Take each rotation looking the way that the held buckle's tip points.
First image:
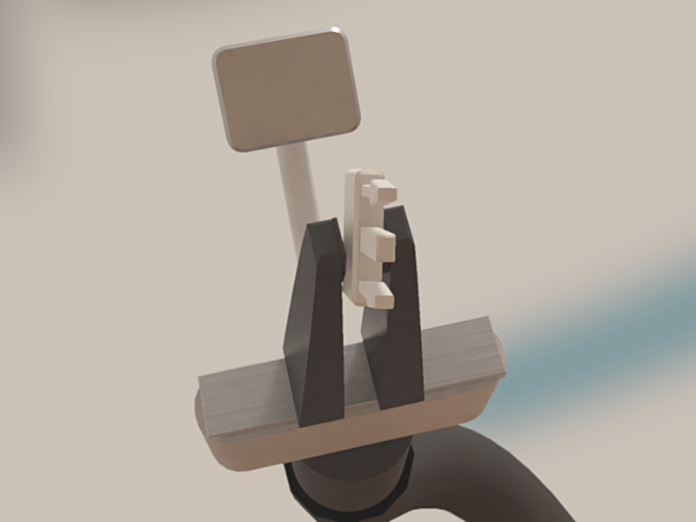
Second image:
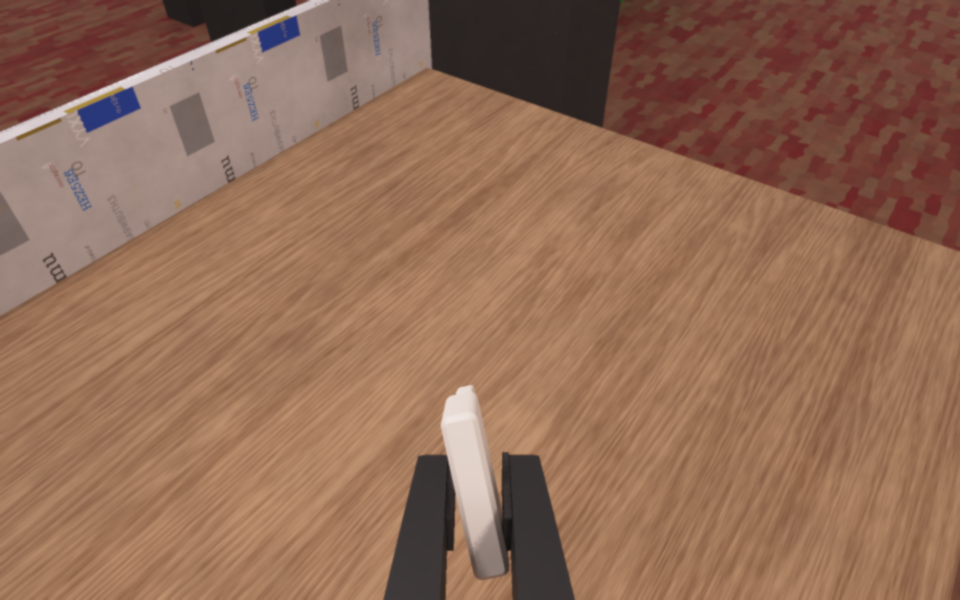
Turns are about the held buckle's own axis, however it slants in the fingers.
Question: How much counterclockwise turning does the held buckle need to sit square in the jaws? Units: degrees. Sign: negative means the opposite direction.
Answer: -12
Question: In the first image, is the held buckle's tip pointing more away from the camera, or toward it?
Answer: toward
